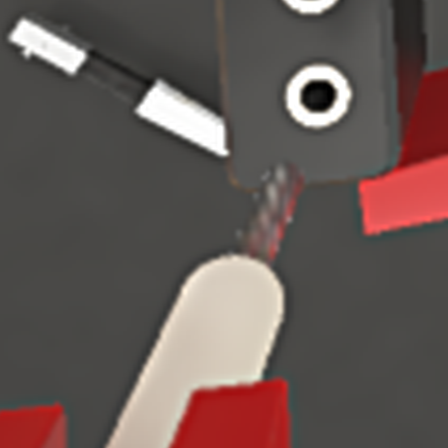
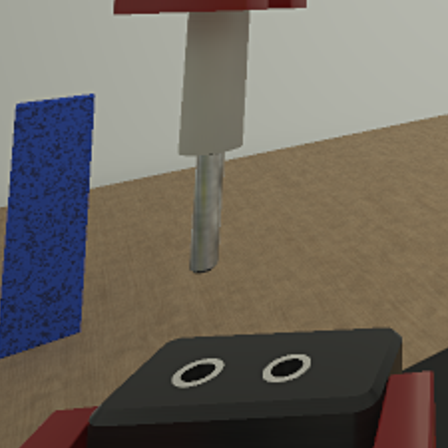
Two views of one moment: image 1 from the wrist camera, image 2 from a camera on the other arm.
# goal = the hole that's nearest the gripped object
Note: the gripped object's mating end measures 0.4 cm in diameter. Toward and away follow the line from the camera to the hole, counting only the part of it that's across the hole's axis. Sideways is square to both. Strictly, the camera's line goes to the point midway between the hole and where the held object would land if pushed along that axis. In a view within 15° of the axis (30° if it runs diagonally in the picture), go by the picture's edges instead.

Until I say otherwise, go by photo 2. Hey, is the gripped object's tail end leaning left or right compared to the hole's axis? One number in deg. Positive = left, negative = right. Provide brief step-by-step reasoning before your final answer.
Leading end at (203, 269)
30 mm back along its center line: (216, 72)
If it were straight, that would be at (215, 72)
The difference has a component of 0.1 px right
At about 6.94 px/mm, that's 0.1 / 6.94 = 0.0 mm
Its tail end leans asin(0.0 / 30) = 0° that way
=> 0
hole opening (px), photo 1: (318, 95)
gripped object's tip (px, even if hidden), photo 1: (285, 176)
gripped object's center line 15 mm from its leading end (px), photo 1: (241, 281)
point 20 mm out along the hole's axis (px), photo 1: (269, 211)
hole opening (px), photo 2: (198, 372)
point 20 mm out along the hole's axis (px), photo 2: (207, 231)
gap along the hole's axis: 14.5 mm
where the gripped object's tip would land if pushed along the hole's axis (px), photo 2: (197, 373)
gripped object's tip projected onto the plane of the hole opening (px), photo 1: (319, 96)
